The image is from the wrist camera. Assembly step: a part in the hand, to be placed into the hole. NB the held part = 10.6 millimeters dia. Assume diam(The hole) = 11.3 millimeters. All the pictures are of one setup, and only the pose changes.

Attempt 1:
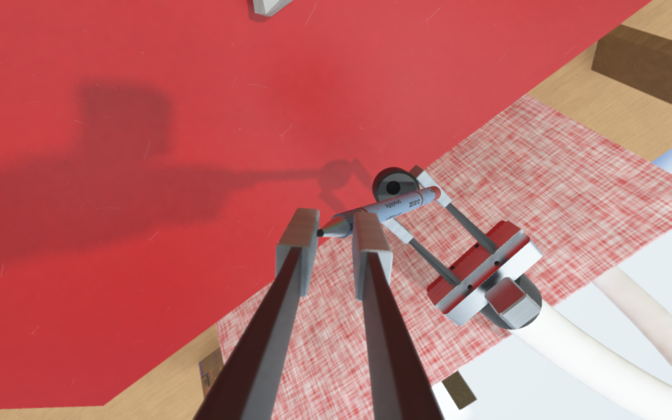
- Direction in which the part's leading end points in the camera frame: [0.58, -0.15, 0.80]

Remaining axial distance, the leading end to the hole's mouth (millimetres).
Unclear when looking along the axis: roughly 20 to 46 mm. A look from the side would help.

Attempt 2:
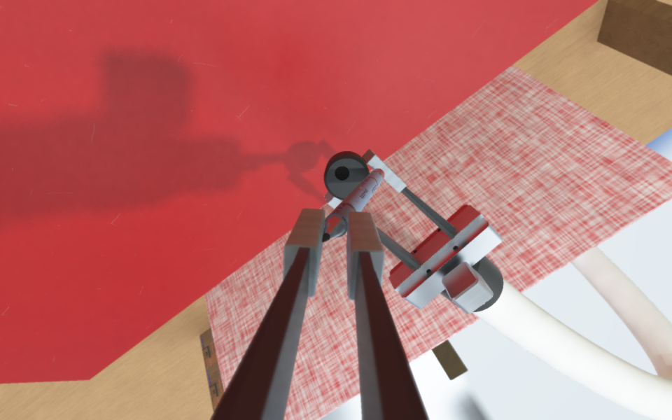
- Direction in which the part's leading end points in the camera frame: [0.27, -0.27, 0.92]

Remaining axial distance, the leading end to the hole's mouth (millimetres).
Unclear when looking along the axis: roughly 0 to 24 mm. A look from the side would help.

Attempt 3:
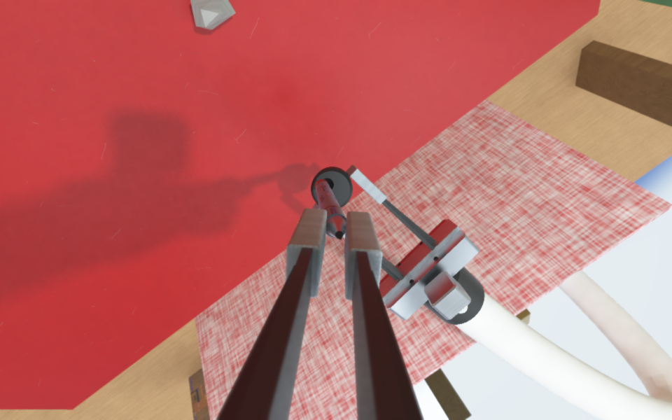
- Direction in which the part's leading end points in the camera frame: [-0.09, -0.21, 0.97]

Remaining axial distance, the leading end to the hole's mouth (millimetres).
Unclear when looking along the axis: roughly 19 to 47 mm. A look from the side would help.

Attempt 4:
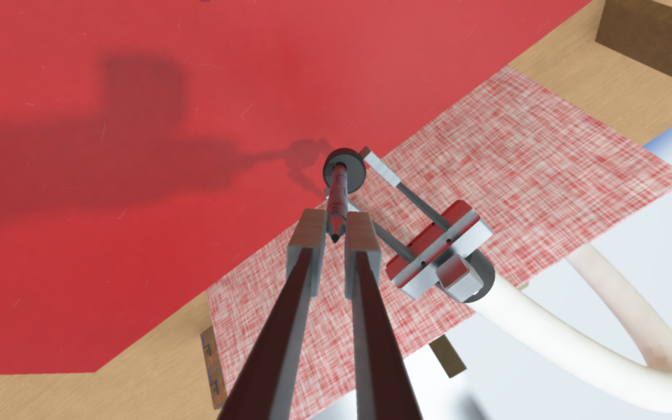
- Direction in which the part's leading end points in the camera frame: [0.02, -0.29, 0.96]

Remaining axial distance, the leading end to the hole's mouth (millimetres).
Unclear when looking along the axis: roughly 9 to 36 mm. A look from the side would help.

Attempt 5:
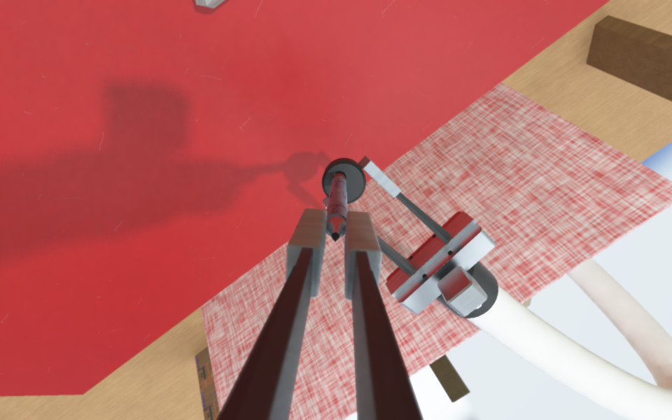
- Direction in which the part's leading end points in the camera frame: [0.02, -0.25, 0.97]

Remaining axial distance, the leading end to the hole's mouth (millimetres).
Unclear when looking along the axis: roughly 4 to 31 mm. A look from the side would help.

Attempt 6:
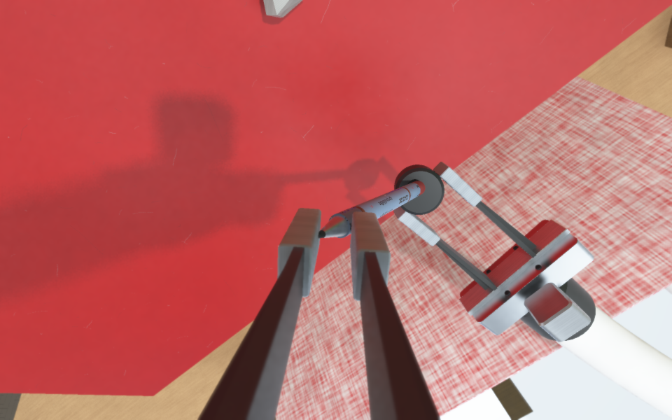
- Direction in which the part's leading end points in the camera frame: [0.50, -0.19, 0.85]

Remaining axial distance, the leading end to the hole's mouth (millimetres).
Unclear when looking along the axis: roughly 0 to 25 mm. A look from the side would help.

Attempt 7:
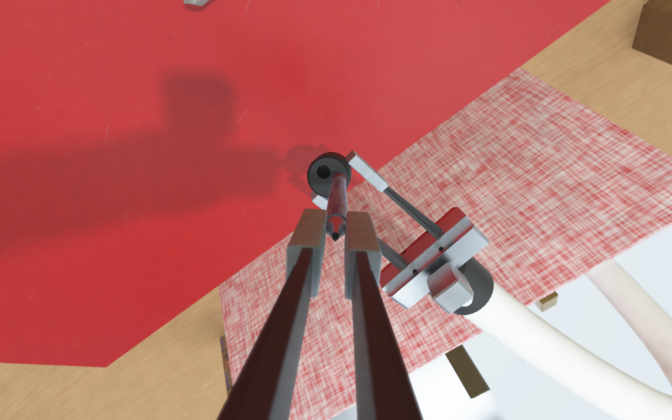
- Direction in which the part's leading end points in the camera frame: [0.02, -0.25, 0.97]

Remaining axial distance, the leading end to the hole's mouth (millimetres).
Unclear when looking along the axis: roughly 8 to 35 mm. A look from the side would help.

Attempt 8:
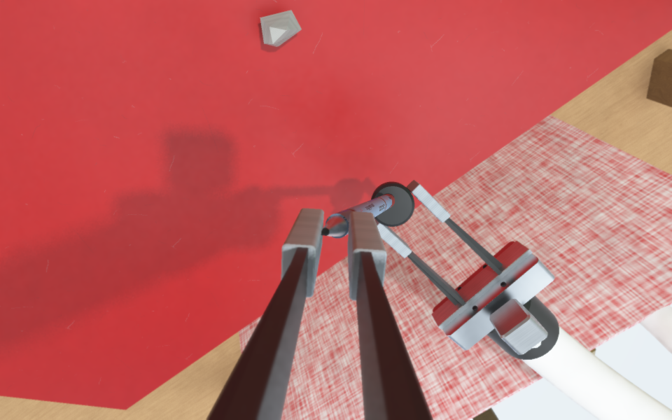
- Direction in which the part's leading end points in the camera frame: [0.34, -0.11, 0.94]

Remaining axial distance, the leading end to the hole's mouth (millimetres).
Unclear when looking along the axis: roughly 11 to 39 mm. A look from the side would help.
